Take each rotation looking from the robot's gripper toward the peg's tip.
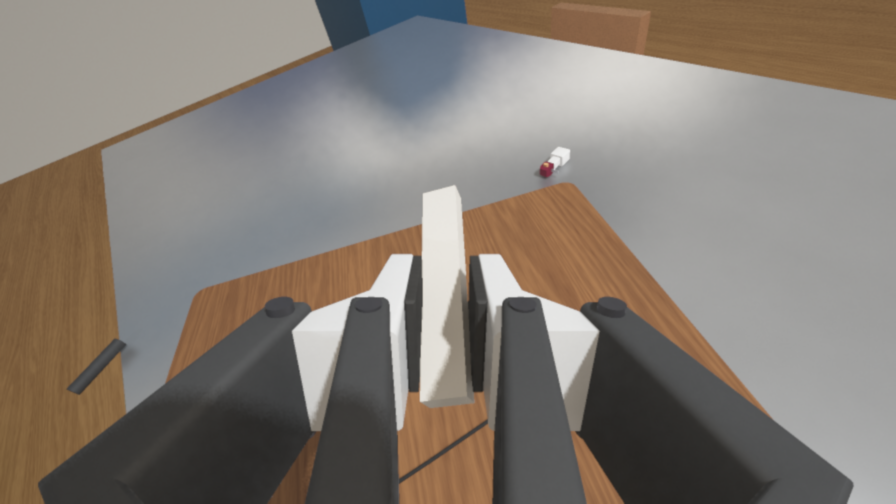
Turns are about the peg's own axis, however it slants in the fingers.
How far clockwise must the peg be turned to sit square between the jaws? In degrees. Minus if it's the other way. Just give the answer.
19
